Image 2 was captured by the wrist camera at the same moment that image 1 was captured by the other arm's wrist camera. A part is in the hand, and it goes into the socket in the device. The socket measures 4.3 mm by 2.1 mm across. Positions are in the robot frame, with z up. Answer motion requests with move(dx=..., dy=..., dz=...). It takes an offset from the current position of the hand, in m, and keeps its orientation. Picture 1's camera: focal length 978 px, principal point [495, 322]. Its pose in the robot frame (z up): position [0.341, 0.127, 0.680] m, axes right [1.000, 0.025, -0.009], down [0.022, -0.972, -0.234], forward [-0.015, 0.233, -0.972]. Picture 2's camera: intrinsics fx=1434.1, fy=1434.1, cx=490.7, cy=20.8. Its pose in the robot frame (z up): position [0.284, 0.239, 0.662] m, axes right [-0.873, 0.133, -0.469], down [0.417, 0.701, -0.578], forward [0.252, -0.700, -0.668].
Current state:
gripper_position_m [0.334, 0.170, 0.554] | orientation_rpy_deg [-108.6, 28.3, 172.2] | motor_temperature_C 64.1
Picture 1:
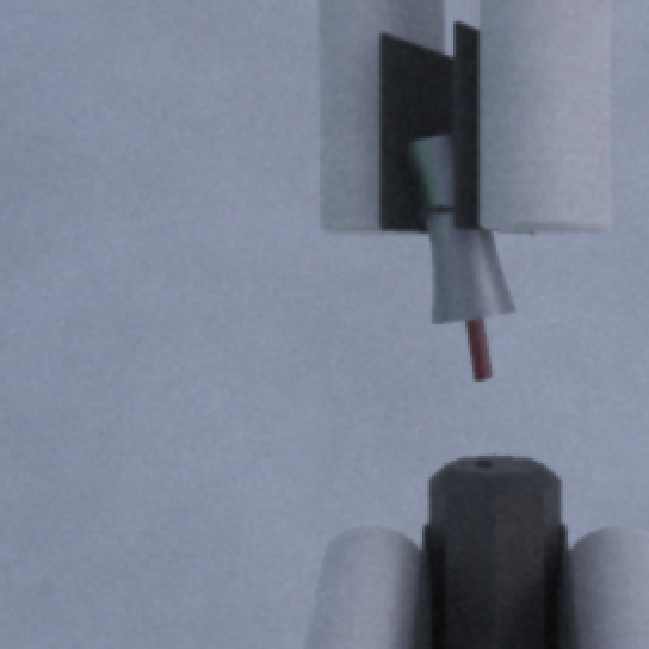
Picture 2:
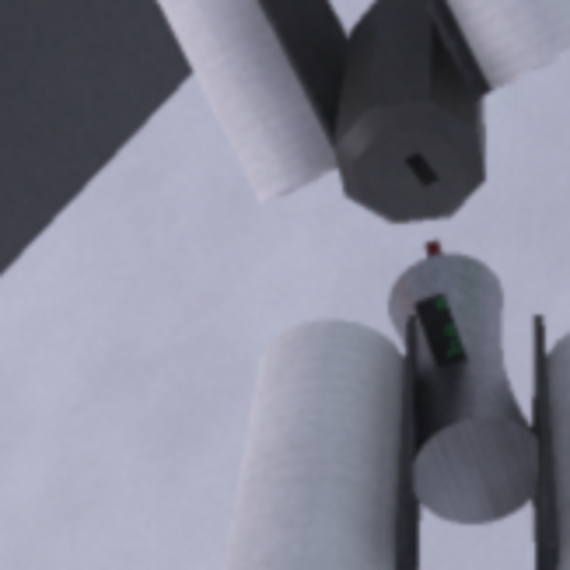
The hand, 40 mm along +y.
move(dx=0.000, dy=0.040, dz=0.000)
